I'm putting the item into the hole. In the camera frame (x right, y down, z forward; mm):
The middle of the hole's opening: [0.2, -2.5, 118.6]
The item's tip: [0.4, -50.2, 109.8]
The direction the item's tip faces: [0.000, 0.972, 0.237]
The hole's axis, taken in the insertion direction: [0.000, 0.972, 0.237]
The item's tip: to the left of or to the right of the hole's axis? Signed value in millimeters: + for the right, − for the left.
0.1
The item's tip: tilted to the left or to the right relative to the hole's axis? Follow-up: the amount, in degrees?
0°
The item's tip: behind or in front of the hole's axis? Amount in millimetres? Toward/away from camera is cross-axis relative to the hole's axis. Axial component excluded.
2.8 mm behind
